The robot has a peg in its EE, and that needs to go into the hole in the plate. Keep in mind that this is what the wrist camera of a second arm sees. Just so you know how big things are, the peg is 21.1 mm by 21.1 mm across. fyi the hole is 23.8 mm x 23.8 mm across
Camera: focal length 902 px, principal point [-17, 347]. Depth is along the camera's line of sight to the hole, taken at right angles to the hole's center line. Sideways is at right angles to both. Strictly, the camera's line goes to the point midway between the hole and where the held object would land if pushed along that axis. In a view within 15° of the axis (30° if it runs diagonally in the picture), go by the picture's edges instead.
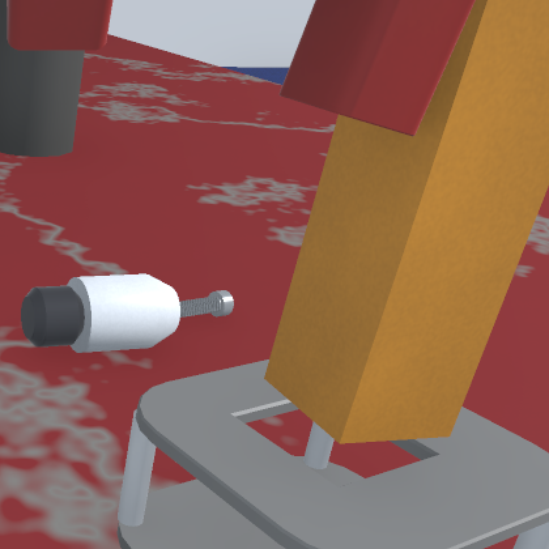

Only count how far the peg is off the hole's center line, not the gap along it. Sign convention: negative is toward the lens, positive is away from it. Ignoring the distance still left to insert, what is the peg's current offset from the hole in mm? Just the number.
-5
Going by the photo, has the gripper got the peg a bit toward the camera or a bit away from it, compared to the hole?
A bit toward the camera, 5 mm.
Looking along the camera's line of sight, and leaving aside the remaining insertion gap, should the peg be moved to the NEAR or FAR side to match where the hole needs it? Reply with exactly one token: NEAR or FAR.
FAR
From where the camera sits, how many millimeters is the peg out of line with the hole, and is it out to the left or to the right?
2 mm, to the right
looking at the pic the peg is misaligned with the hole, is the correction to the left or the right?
to the left
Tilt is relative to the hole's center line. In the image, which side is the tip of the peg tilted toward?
Left
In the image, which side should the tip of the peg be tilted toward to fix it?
Right
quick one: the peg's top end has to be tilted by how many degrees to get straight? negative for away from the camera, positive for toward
+2°
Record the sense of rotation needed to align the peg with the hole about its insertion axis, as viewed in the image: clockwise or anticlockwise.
anticlockwise
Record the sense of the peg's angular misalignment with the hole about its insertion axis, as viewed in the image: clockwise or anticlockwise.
clockwise
